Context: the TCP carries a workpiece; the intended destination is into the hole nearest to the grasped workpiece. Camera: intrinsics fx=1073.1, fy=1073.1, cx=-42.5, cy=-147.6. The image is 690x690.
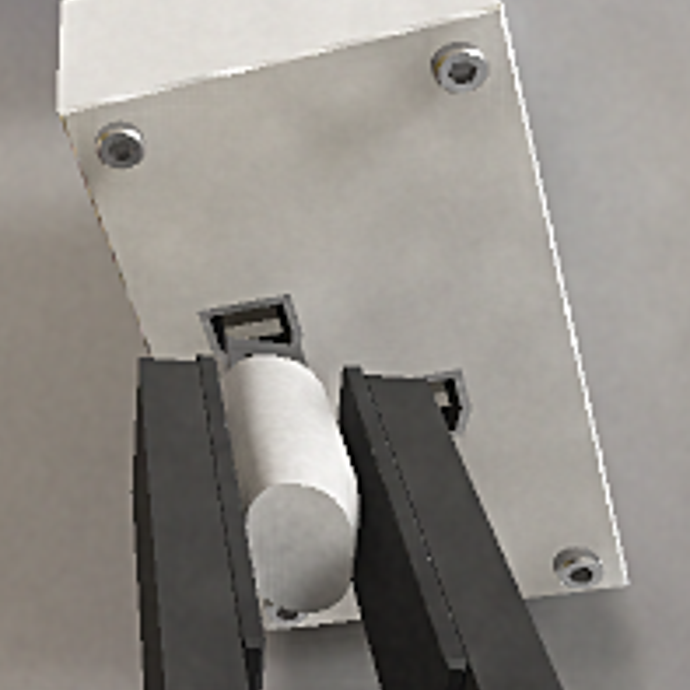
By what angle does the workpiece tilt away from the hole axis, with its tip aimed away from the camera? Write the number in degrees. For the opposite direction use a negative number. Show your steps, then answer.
If it were straight, the workpiece would be seen about 46° from end-on
It's seen about 21° from end-on
Its back end leans 46 - 21 = 25° nearer to the camera, so its tip points further from the camera
Answer: 25

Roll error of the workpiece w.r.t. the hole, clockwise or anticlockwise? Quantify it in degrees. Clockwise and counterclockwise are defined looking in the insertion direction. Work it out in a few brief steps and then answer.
Across its tip, its midline runs from (225, 368) to (299, 378)
Matched to the hole, that would run from (226, 381) to (297, 366)
So it's rolled about 19° clockwise
Answer: clockwise, 19 degrees
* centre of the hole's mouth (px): (254, 335)
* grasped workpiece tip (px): (261, 373)
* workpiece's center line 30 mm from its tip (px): (291, 514)
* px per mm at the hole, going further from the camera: 6.8
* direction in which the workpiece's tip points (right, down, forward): [0.19, 0.08, 0.98]
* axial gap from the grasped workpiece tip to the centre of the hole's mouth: 5.3 mm
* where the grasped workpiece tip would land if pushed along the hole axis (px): (254, 337)
